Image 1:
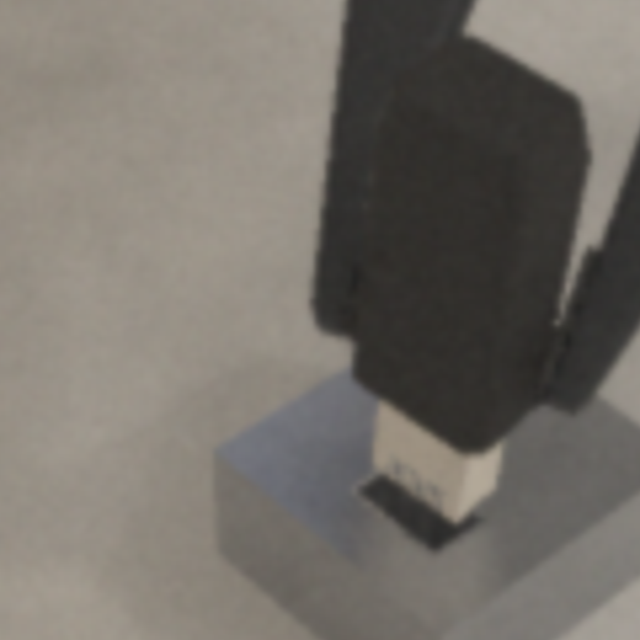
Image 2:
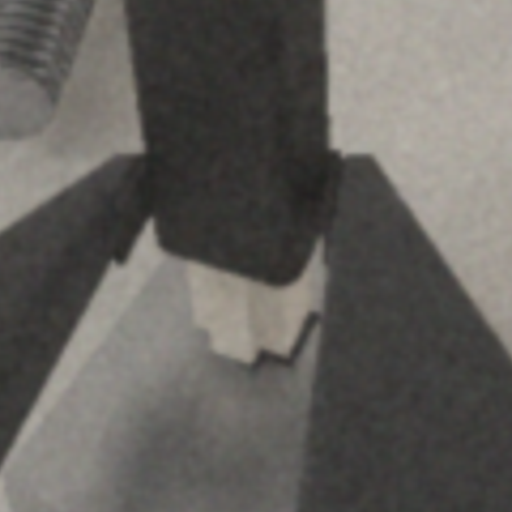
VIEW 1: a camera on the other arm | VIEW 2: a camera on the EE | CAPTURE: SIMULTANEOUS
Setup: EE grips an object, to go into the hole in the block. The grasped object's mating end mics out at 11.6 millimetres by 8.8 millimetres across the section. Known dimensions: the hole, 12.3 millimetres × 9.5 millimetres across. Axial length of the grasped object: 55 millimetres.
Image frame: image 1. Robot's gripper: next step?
Swing the object's tail end 2° to the left and 6° away from the viewer, pivoting on its leading end. Turn it 7° clockwise, as seen from its tail end. Move the object 0.0013 m to the left and 0.0015 m toward the viewer. Then push it straight in.
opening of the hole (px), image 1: (418, 505)
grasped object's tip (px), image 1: (433, 476)
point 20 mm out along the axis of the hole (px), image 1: (429, 369)
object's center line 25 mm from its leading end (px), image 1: (456, 321)
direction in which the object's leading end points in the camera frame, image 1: [-0.05, 0.52, 0.85]
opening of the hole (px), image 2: (262, 317)
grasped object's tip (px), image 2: (253, 317)
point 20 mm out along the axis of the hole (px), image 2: (263, 212)
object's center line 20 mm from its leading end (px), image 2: (243, 194)
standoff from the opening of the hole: 0.0030 m
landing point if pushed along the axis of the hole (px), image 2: (253, 332)
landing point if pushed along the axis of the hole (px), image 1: (431, 496)
